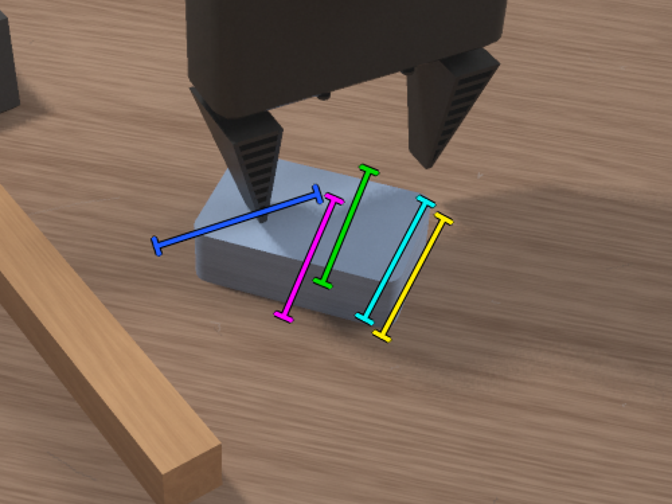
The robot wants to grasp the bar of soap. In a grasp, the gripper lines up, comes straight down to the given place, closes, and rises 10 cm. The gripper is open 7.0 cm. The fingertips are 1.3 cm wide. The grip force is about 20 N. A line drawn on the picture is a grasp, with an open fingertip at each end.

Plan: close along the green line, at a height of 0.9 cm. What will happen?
A finger hits the bar of soap on the way in.
